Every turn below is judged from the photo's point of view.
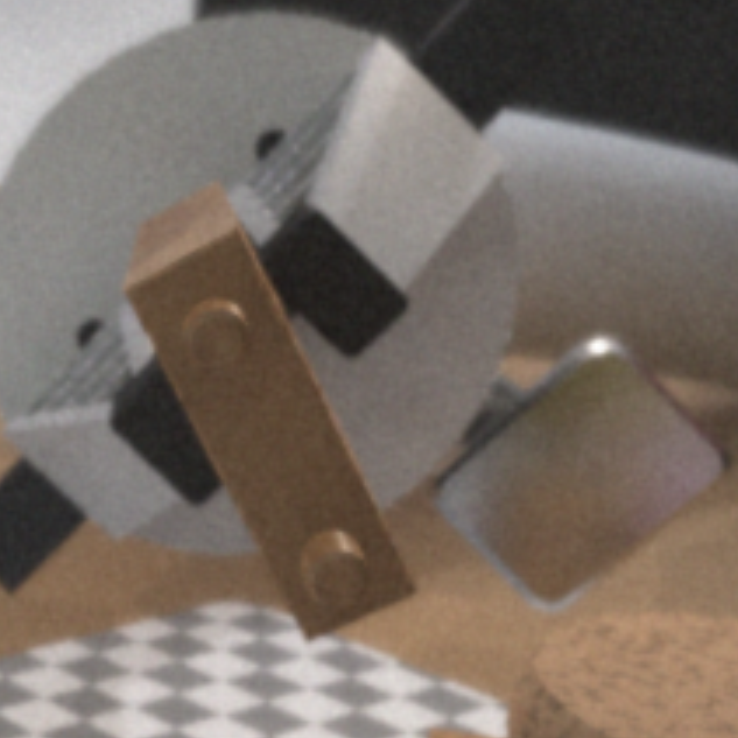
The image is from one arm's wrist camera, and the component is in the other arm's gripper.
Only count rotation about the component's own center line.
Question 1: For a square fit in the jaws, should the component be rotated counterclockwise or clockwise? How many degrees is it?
Counterclockwise, 18.1°
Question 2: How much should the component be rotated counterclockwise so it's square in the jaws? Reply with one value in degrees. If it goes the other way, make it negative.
18.1
